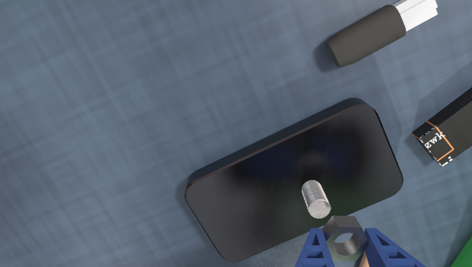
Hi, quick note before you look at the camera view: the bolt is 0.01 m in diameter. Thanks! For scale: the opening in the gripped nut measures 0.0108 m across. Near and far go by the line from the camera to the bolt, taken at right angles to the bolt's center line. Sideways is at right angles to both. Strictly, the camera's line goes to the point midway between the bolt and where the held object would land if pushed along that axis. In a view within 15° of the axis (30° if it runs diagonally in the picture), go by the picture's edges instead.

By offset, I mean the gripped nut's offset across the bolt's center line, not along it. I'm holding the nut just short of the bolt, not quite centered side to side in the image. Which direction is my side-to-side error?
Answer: Rightward.

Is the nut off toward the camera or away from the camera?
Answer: away from the camera

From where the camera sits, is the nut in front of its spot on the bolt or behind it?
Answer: behind

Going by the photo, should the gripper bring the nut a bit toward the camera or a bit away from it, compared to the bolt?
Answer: A bit toward the camera, 8.5 mm.
